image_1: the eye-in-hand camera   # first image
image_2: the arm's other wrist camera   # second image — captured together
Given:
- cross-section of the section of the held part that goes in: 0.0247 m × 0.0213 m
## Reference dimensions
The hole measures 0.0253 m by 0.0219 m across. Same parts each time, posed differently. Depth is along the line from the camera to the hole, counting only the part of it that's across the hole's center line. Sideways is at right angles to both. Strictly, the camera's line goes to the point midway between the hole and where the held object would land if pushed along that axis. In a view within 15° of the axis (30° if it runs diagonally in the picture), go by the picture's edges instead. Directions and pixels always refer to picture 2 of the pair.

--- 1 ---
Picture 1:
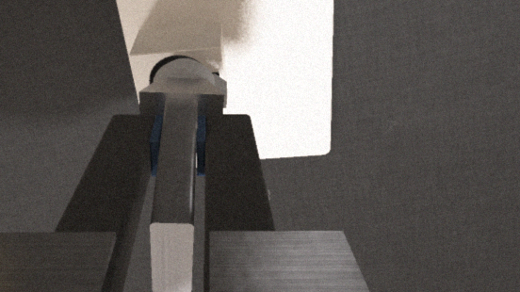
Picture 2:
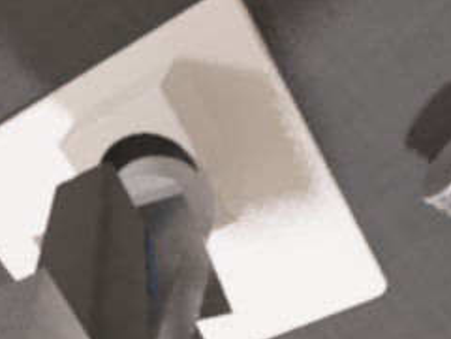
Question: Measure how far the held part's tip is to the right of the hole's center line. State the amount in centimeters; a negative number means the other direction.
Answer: 0.44

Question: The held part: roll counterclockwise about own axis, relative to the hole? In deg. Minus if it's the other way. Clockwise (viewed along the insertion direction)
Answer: -9

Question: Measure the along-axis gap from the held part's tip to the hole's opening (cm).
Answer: 0.35

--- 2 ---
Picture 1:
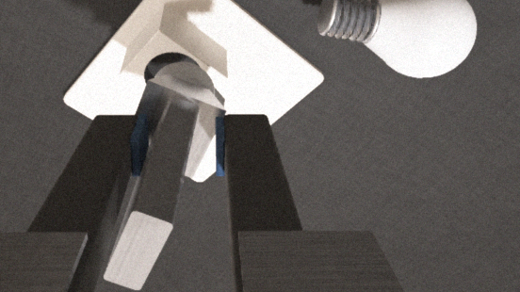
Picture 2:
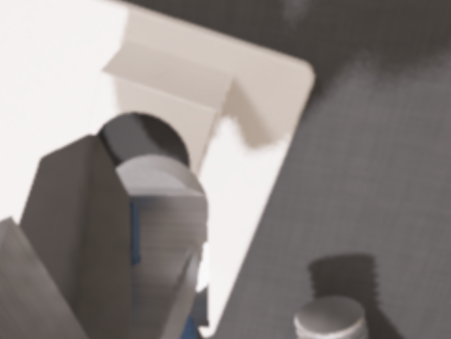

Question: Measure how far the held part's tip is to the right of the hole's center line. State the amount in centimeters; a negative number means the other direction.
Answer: 0.74

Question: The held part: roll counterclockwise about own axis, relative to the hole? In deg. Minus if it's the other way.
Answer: 19

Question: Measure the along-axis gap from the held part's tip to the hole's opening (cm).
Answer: 1.04

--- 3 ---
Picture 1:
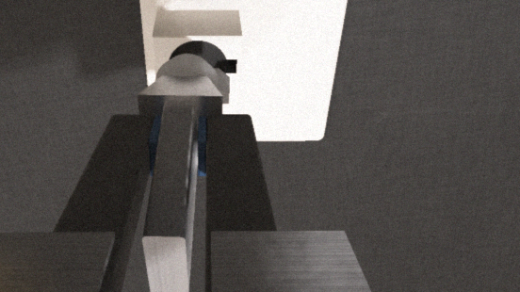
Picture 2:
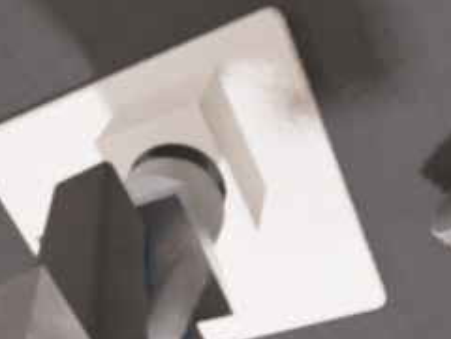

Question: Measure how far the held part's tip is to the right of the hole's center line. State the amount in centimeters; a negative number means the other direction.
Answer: 0.10

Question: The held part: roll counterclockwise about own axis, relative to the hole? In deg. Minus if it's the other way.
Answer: 0

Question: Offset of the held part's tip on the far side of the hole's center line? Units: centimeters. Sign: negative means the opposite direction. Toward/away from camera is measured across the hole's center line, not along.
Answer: -0.53

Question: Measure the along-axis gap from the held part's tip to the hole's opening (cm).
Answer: 1.09

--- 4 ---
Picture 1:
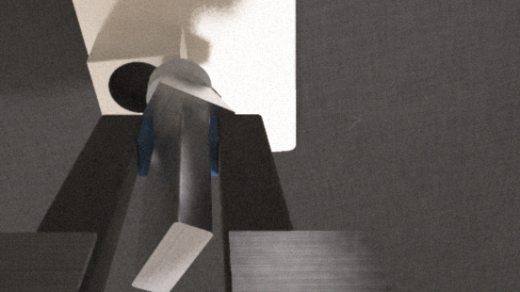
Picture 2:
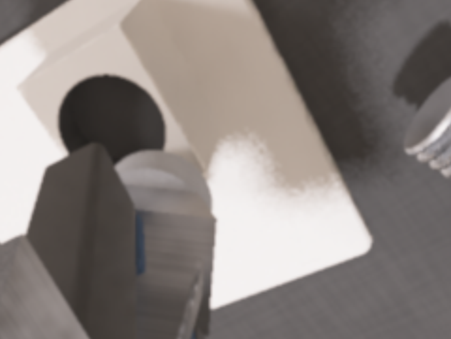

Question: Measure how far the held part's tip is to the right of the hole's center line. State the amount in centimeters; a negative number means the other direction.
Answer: 1.44

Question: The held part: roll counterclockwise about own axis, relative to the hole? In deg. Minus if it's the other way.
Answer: -33

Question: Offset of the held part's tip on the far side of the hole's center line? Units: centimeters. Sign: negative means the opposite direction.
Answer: 0.51

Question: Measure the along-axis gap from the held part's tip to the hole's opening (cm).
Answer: 0.05

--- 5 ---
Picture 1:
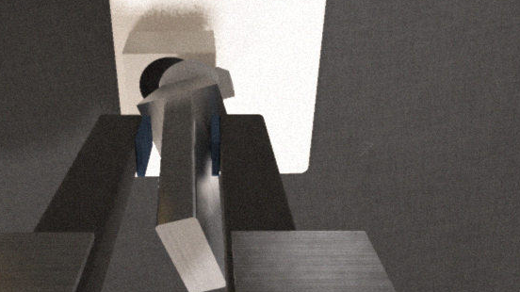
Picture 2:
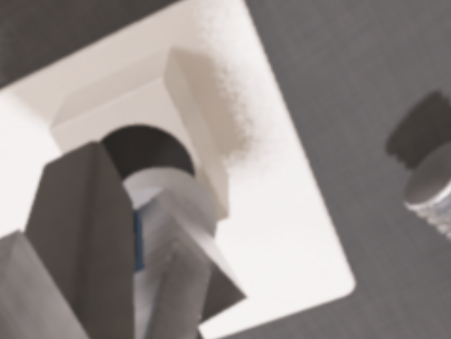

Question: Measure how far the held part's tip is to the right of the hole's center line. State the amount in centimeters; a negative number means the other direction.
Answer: 0.65

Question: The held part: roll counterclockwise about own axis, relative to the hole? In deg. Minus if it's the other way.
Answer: 16

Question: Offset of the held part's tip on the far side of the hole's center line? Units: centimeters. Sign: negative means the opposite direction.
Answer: 0.42

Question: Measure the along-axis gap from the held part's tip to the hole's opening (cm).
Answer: 0.11

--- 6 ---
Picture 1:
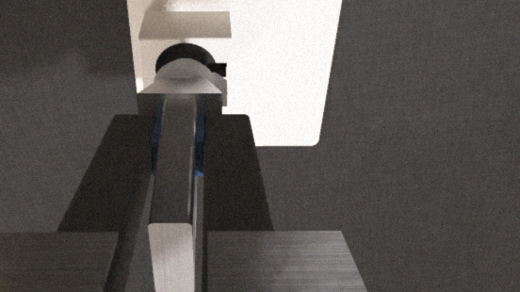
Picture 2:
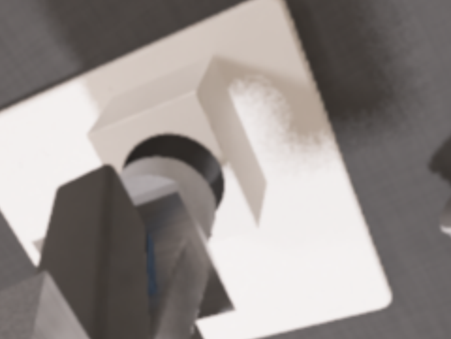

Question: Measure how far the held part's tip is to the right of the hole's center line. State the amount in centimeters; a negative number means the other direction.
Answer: 0.00

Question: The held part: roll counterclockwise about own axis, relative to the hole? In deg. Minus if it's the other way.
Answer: 0

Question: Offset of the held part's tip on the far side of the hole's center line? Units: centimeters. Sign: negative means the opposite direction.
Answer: 0.00

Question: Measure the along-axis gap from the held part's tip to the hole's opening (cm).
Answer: 0.50
